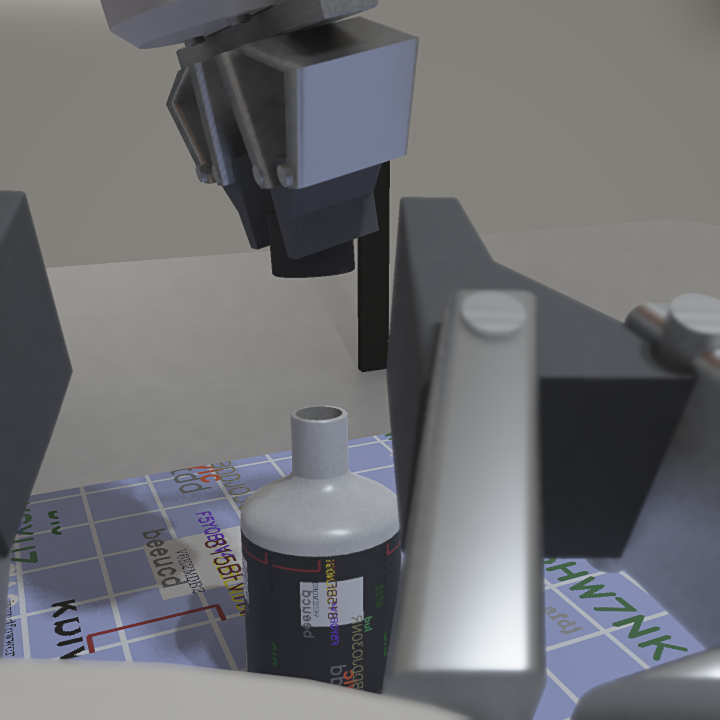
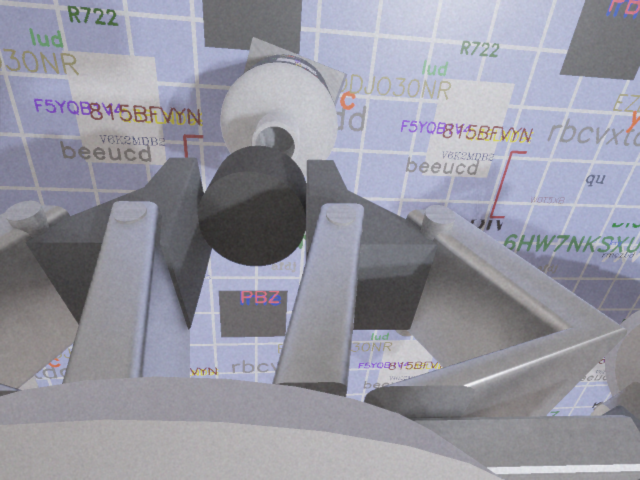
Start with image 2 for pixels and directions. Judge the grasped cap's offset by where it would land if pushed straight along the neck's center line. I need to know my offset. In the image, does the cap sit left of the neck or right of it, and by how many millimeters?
Left of it, 0.8 mm
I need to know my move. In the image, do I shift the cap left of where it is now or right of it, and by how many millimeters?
Right of it, 0.8 mm
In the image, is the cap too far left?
Yes
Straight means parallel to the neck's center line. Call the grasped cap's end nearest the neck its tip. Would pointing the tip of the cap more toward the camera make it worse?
Yes
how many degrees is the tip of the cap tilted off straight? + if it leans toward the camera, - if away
+2.7°
